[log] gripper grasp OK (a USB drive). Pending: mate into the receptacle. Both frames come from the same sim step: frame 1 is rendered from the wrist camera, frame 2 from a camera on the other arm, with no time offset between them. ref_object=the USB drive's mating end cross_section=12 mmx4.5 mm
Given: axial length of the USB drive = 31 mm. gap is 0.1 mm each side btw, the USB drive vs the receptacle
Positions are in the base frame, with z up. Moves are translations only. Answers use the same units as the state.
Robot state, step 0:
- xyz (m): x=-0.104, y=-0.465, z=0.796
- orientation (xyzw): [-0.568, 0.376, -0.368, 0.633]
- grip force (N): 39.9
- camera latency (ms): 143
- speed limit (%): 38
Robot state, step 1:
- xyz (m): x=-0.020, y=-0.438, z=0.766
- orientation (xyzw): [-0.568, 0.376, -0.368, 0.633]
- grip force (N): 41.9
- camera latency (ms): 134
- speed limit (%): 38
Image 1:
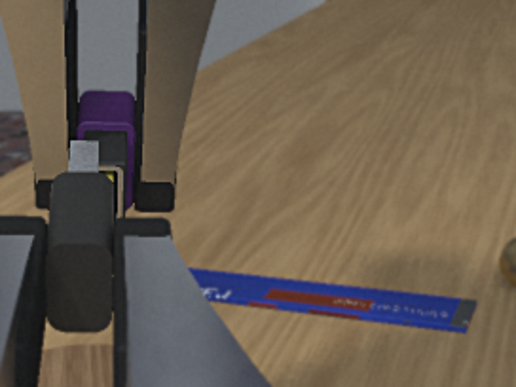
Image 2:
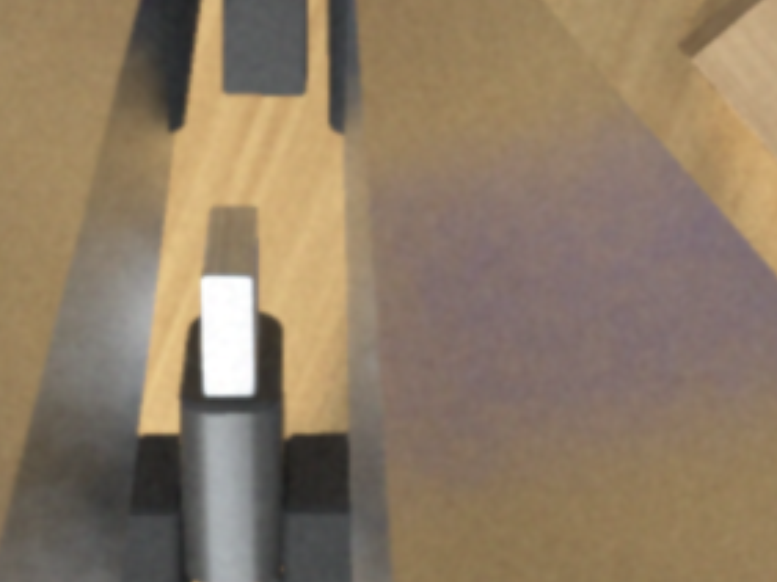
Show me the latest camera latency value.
134 ms
